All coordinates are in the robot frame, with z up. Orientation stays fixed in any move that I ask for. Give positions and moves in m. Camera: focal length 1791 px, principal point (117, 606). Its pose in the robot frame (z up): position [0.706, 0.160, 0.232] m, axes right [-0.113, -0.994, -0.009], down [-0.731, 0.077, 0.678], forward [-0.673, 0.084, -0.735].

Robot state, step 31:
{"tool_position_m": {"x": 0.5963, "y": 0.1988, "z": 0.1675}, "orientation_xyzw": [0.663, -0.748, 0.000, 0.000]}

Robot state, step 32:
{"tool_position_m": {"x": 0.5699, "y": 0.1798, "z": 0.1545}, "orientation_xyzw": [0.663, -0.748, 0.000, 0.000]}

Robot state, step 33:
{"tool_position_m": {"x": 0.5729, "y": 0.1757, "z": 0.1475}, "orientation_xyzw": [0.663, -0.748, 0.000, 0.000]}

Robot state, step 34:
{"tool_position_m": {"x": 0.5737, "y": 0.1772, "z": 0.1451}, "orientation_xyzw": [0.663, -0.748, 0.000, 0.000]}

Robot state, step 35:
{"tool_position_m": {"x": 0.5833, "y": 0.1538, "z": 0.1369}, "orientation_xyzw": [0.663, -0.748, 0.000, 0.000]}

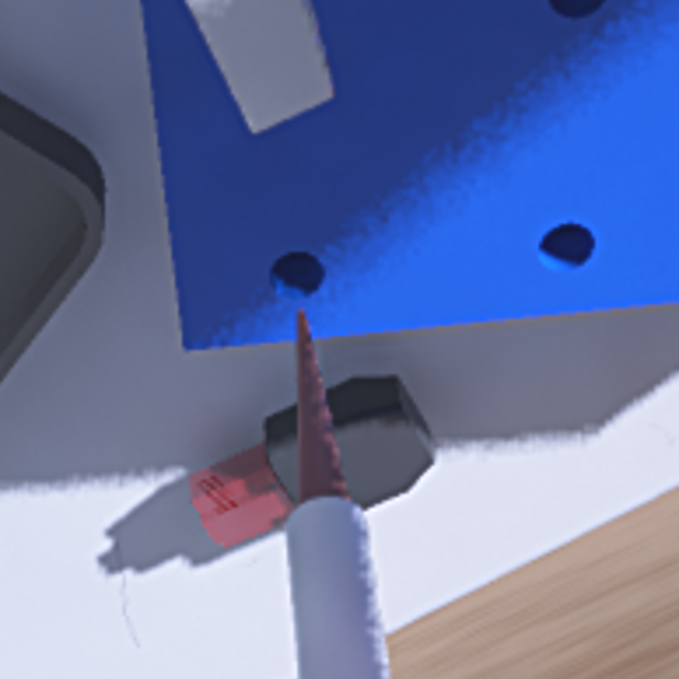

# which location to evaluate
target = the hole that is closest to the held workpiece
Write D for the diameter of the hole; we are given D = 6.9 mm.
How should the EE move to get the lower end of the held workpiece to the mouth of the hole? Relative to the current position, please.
{"x": 0.0000, "y": -0.0001, "z": -0.0085}

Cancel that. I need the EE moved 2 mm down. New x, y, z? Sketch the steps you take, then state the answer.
Now at {"x": 0.5833, "y": 0.1538, "z": 0.1369}
Move by {"x": 0.0000, "y": 0.0000, "z": -0.0020}
x: 0.5833 + 0.0000 = 0.5833
y: 0.1538 + 0.0000 = 0.1538
z: 0.1369 - 0.0020 = 0.1349
Final answer: {"x": 0.5833, "y": 0.1538, "z": 0.1349}

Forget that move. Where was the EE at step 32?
{"x": 0.5699, "y": 0.1798, "z": 0.1545}
